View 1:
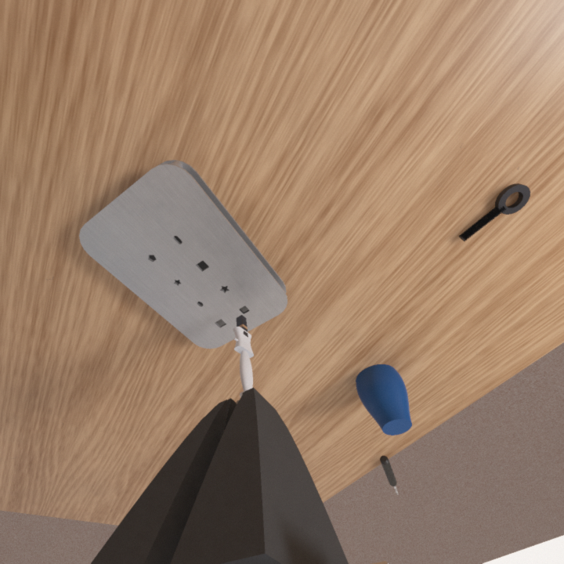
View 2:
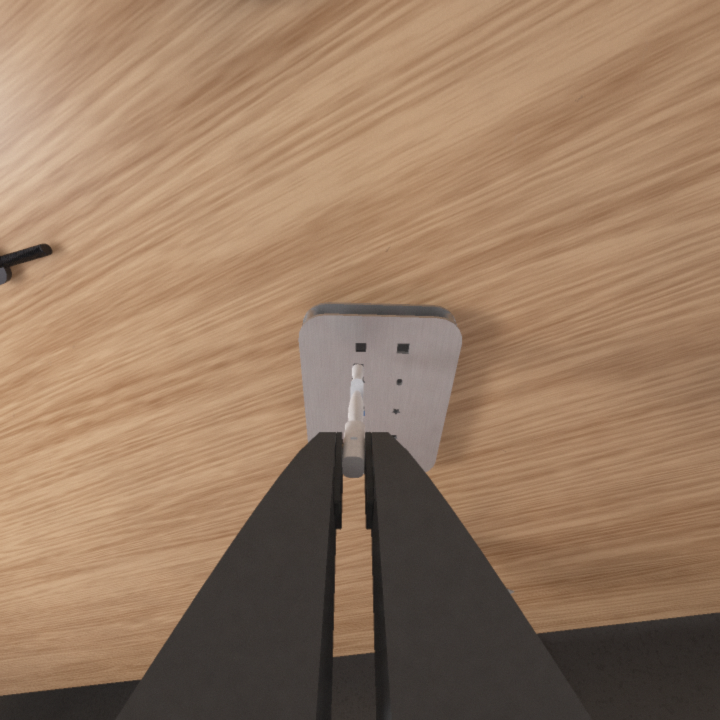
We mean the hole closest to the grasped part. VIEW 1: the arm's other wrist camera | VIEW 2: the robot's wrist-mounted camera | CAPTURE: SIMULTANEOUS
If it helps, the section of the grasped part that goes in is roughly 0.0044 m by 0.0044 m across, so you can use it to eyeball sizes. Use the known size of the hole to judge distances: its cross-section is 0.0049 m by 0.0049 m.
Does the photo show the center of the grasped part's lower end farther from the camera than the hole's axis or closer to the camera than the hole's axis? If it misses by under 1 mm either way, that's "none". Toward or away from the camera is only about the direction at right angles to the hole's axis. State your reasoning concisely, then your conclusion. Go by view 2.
View 2: tip at [358, 368], hole at [360, 347]
View 1: tip at [241, 318], hole at [244, 309]
Let g be the gap along the axis, d the offset away from view 2's camera, and s the offset to the right in view 2
s ≈ -0.8 mm
In view 2 it looks 8.8 mm out along the axis: 0.55 g + 0.83 d = 8.8
In view 1 it looks 4.7 mm out along the axis: 0.63 g - 0.59 d + 0.5 s = 4.7
Solving: g = 11.1 mm, d = 3.2 mm
Answer: farther
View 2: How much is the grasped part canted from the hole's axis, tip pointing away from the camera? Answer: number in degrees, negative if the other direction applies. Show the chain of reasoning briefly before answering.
Tip at [358, 368]
50 mm back along its center line: [354, 441]
If it were straight, that would be at [354, 467]
The difference has a component of 22.9 px closer to the camera
At about 2.21 px/mm, that's 22.9 / 2.21 = 10.4 mm
Its tail end leans asin(10.4 / 50) = 12° that way, so its tip points farther from the camera
Answer: 12
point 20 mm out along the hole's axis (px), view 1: [242, 332]
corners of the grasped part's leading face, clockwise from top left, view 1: [235, 318], [241, 314], [246, 318], [240, 321]
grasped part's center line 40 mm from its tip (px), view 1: [247, 383]
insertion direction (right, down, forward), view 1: [-0.05, -0.53, 0.85]
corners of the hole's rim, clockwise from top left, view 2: [355, 342], [366, 343], [366, 352], [355, 351]
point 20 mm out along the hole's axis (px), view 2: [360, 375]
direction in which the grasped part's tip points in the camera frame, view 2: [0.03, -0.39, 0.92]
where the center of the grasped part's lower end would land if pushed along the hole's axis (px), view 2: [358, 353]
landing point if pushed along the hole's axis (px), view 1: [242, 306]
